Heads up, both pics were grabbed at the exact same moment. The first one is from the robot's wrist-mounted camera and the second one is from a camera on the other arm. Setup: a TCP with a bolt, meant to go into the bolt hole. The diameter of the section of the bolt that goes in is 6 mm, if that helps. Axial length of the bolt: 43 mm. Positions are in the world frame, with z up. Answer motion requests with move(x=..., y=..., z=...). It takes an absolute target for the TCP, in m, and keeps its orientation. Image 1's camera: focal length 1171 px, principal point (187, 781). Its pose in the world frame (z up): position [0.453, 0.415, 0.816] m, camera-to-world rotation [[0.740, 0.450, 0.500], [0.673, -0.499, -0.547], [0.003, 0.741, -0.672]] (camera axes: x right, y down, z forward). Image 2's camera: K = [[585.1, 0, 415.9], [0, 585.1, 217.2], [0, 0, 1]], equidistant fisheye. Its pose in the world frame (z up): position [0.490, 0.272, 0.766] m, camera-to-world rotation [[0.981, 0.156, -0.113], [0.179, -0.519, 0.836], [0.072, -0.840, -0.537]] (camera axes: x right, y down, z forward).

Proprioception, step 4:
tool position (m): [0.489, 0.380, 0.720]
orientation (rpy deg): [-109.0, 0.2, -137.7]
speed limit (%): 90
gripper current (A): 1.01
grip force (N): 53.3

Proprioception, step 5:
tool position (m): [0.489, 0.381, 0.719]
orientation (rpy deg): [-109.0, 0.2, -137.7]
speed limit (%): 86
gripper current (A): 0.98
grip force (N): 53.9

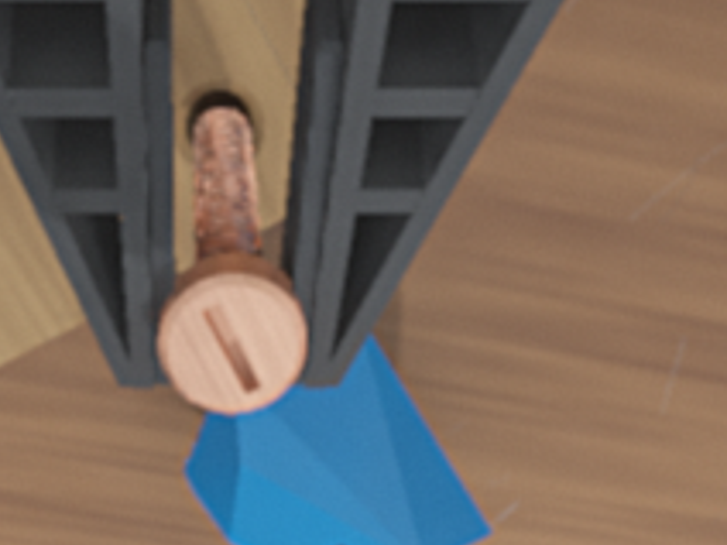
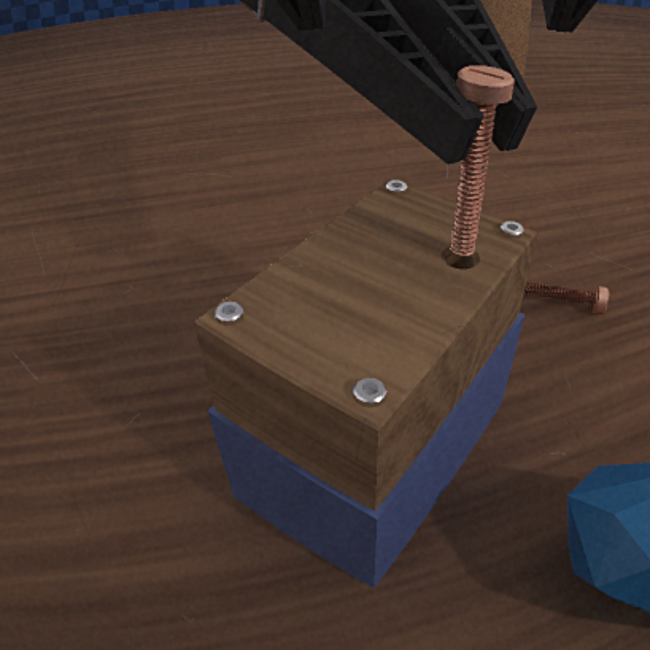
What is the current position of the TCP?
[0.489, 0.381, 0.719]
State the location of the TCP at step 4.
[0.489, 0.380, 0.720]
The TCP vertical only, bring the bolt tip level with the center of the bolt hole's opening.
move(x=0.489, y=0.381, z=0.717)
